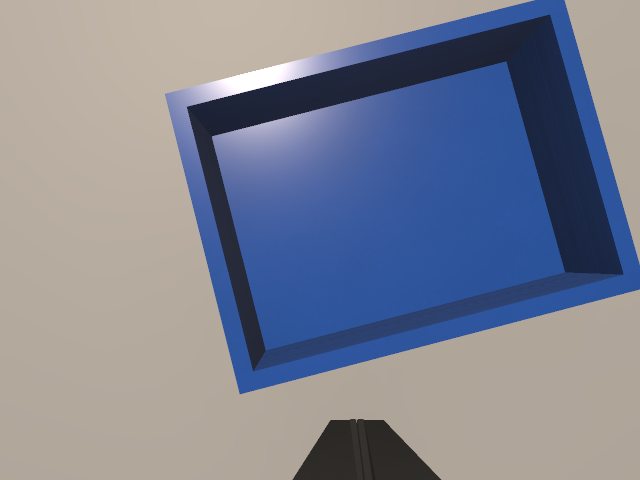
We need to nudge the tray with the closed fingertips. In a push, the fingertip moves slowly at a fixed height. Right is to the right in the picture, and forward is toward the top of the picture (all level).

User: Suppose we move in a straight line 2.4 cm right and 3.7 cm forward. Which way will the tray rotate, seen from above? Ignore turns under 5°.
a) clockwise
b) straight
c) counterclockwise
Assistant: c

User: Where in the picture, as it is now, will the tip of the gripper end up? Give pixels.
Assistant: [445, 288]

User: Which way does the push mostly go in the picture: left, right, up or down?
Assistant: up

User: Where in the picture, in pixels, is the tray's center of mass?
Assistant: [391, 200]
